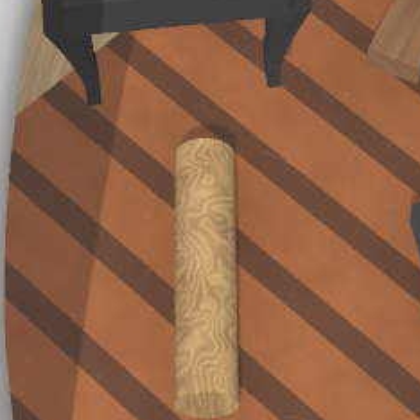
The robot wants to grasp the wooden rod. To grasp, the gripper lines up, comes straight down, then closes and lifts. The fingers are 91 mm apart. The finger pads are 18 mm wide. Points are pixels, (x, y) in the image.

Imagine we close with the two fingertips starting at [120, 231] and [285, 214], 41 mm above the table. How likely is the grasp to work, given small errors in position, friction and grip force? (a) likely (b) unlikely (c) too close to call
b
